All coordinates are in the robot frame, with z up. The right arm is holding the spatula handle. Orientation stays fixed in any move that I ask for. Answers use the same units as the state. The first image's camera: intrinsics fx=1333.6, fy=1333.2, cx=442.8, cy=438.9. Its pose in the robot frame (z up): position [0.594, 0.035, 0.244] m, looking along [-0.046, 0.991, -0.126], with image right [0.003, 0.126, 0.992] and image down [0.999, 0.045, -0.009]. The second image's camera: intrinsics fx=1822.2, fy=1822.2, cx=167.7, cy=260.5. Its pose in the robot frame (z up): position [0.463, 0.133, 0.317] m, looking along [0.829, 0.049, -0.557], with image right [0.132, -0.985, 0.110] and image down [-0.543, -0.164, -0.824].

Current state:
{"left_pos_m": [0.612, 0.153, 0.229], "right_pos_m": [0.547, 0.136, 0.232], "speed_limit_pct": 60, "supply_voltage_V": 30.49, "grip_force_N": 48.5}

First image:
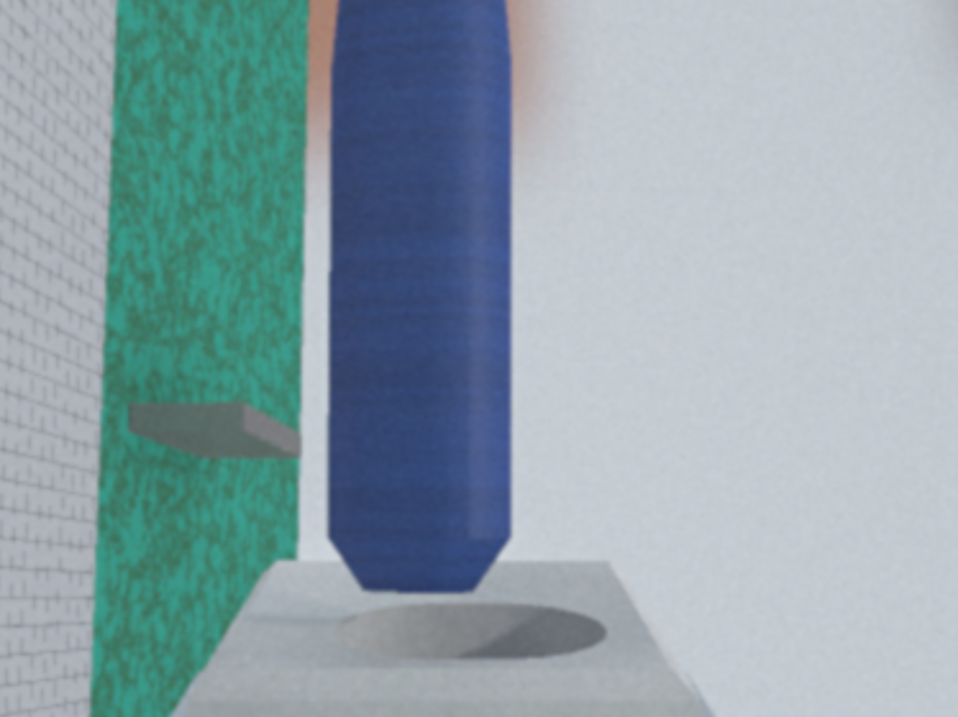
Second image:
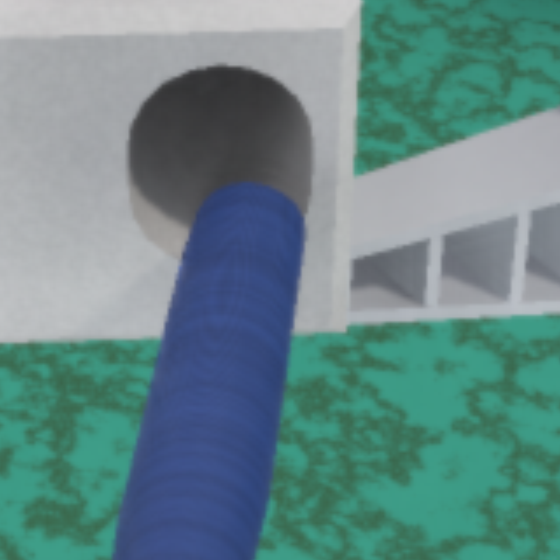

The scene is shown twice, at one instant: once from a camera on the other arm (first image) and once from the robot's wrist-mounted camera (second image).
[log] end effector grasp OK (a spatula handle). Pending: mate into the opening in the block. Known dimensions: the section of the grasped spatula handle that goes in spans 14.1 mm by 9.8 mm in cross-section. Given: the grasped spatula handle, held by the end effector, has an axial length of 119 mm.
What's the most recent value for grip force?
48.5 N
